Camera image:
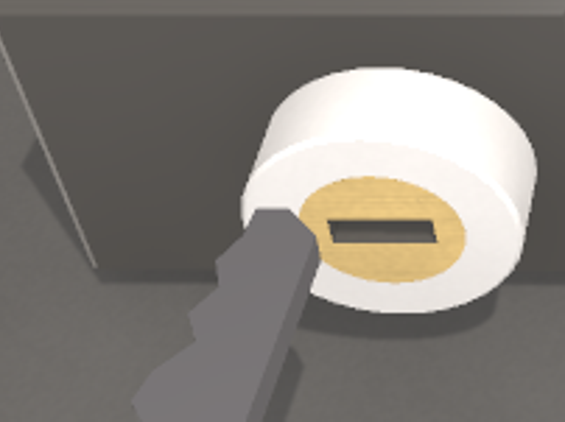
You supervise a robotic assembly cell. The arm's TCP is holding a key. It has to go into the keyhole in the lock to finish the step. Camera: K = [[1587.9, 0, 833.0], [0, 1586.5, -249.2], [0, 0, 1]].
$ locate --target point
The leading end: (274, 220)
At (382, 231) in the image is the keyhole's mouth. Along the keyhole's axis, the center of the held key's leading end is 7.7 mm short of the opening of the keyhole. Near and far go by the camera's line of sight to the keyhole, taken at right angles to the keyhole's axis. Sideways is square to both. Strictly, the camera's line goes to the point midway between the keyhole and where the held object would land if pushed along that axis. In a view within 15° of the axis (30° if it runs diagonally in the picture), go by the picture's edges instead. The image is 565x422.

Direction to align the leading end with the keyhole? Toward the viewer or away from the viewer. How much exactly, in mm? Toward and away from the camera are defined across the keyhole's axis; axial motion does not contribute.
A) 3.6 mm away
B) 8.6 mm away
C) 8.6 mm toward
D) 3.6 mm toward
B

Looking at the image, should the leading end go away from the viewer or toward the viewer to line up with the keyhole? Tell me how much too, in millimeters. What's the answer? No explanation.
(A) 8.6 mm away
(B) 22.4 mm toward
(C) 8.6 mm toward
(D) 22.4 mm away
A

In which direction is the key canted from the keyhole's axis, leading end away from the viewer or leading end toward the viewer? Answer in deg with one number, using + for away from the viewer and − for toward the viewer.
7

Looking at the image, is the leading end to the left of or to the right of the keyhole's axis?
Left

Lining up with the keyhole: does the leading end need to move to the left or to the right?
Right

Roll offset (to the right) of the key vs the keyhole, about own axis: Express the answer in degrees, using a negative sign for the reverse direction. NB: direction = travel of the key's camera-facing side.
0

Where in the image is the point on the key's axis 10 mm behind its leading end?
(234, 317)

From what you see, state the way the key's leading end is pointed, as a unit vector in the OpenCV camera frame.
[-0.01, -0.47, 0.88]

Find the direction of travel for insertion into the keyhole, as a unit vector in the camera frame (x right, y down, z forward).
[0.00, -0.58, 0.82]

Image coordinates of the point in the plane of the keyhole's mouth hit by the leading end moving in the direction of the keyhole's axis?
(300, 146)
